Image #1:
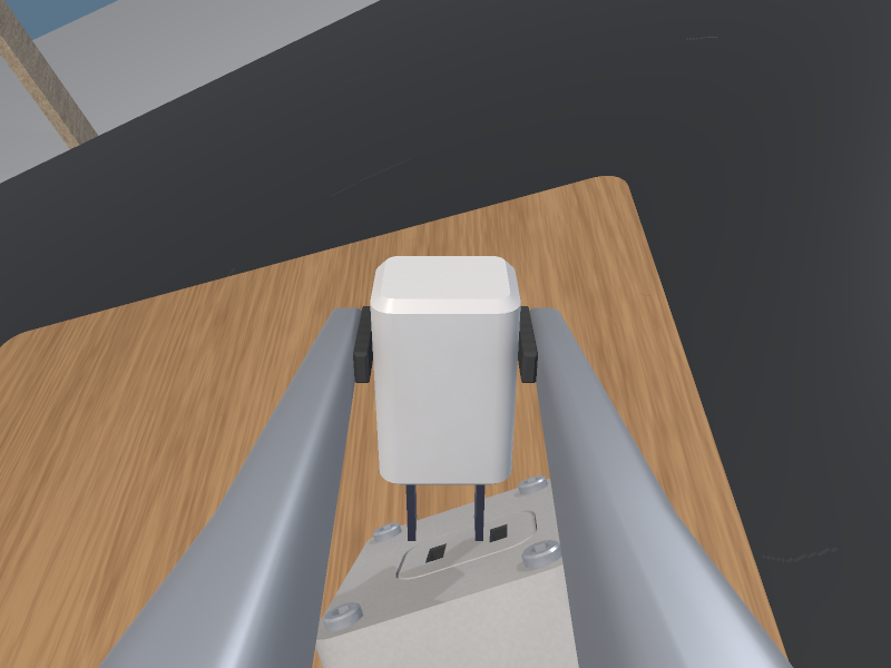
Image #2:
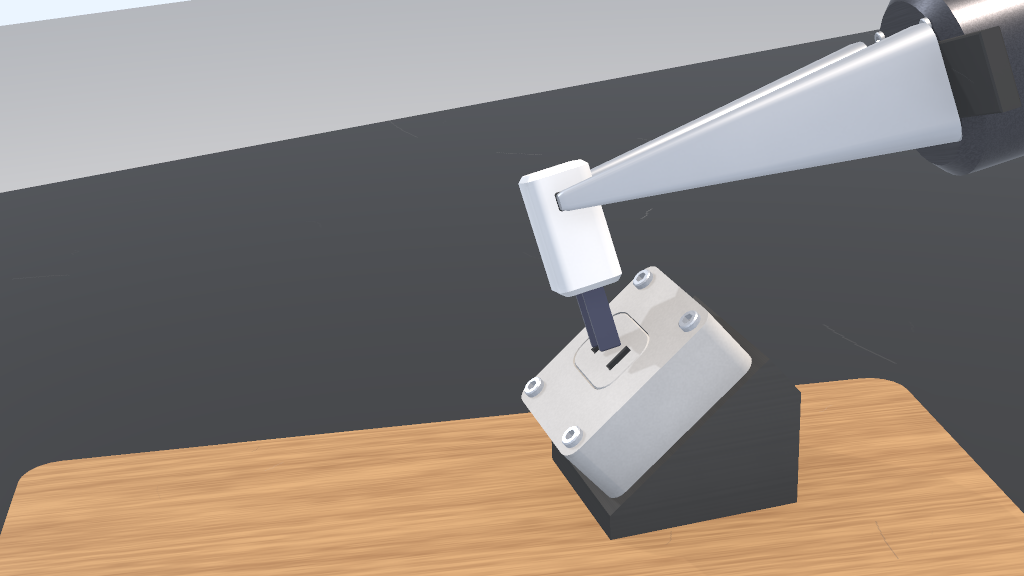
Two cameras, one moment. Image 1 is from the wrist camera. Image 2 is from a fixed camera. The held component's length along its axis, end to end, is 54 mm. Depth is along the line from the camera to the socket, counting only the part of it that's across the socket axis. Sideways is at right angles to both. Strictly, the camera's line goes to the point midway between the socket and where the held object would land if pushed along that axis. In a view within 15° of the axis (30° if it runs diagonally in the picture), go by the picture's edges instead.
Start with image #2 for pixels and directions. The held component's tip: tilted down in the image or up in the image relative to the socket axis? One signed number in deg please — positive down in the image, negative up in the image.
28

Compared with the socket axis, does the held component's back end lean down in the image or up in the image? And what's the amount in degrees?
Up, 28°

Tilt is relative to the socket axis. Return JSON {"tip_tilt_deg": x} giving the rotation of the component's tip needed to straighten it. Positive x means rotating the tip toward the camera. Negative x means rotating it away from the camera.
{"tip_tilt_deg": -21}

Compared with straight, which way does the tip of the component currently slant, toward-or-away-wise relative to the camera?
Toward the camera

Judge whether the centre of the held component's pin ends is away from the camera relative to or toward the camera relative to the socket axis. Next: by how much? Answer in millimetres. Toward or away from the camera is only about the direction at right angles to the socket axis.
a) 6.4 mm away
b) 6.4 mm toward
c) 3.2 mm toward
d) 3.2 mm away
c
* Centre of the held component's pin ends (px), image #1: (445, 530)
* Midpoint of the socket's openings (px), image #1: (467, 543)
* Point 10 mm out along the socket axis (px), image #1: (450, 494)
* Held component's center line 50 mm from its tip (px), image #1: (445, 299)
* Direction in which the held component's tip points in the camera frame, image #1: [0.00, 0.87, 0.50]
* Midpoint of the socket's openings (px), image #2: (610, 349)
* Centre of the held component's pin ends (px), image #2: (606, 346)
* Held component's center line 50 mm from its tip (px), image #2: (555, 181)
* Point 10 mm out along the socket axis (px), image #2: (589, 329)
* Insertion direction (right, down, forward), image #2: [0.64, 0.62, 0.45]
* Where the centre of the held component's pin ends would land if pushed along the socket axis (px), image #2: (614, 354)
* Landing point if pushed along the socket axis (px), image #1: (451, 548)
